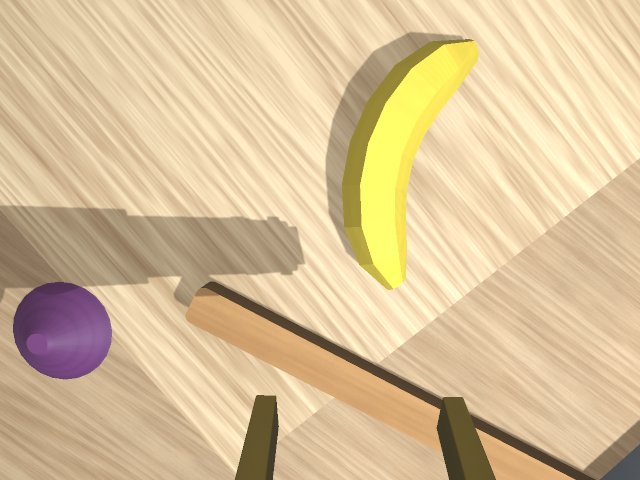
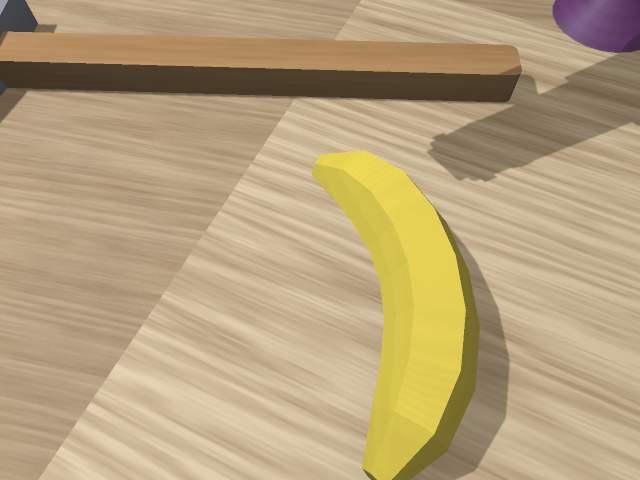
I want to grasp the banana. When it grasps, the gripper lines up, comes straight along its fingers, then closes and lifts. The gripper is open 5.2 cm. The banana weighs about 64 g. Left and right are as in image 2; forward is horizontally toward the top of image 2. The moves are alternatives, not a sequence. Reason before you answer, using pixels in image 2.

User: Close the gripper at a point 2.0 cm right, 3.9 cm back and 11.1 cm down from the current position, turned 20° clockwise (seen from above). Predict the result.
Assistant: Open fingertips: [335, 211] and [449, 203]
Their height above the table: -1.7 cm
Way in: a finger hits the banana at [335, 155].
Answer: A finger hits the banana on the way in.

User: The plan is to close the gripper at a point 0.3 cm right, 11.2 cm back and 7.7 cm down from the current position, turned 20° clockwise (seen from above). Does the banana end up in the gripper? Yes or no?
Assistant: Open fingertips: [286, 343] and [446, 330]
Their height above the table: 1.8 cm
Way in: a finger hits the banana at [445, 282].
Answer: No

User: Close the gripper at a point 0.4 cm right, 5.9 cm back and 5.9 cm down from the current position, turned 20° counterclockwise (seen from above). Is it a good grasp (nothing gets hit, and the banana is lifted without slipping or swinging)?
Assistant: Open fingertips: [315, 214] and [417, 129]
Their height above the table: 3.6 cm
Way in: clear.
Between the pads: nothing. They close 0.8 cm short of it.
Answer: No.

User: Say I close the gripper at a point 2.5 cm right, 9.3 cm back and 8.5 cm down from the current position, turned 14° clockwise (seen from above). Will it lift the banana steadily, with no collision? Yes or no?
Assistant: Open fingertips: [355, 306] and [495, 279]
Their height above the table: 0.9 cm
Way in: clear.
The fingers overlap it by 2.4 cm from their tips.
Width at the pads: 3.2 cm
Once gripped, the pads press on it about 5° from head-on.
Weight: about 64 g
Center of mass: [405, 280]
The pads can hold that.
Answer: Yes
